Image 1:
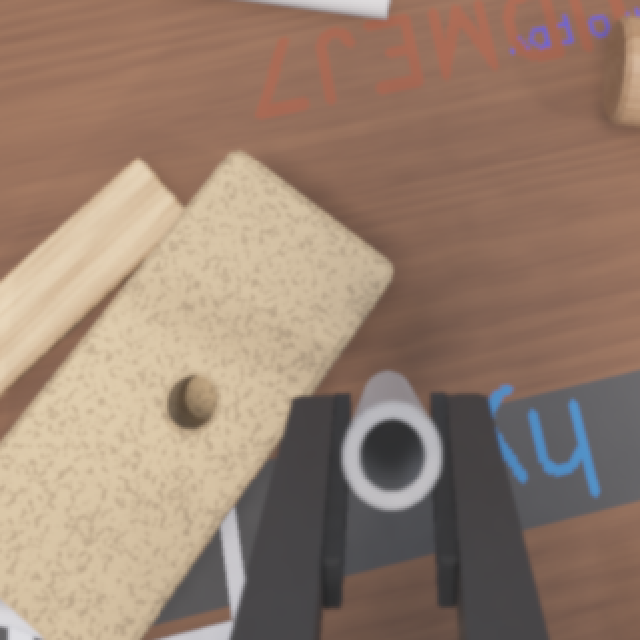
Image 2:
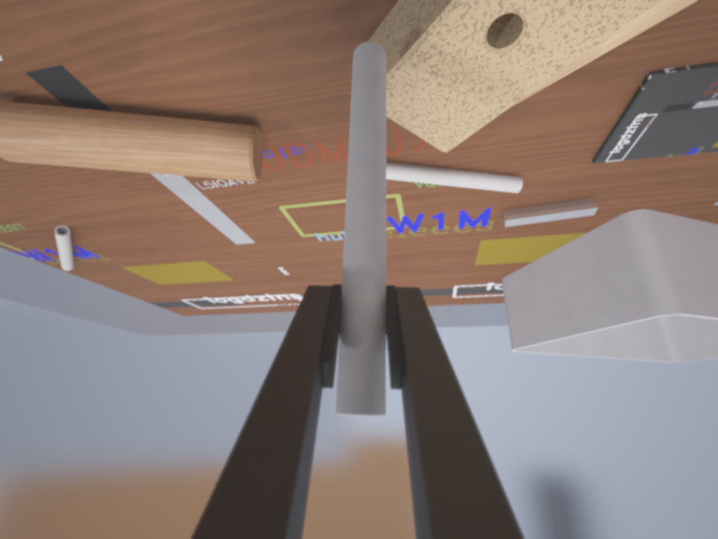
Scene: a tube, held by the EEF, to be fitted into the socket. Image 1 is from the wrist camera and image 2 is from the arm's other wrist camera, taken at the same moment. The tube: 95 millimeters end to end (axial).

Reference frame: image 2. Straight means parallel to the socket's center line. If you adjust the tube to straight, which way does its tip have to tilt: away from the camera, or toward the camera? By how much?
Away from the camera, 2 degrees
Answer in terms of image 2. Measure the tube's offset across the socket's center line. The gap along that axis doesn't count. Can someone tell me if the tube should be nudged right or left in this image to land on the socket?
It should be nudged right.
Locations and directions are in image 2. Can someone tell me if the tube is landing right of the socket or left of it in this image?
It's landing left of it.
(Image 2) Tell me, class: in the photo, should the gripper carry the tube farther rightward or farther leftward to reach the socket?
It should carry it farther rightward.
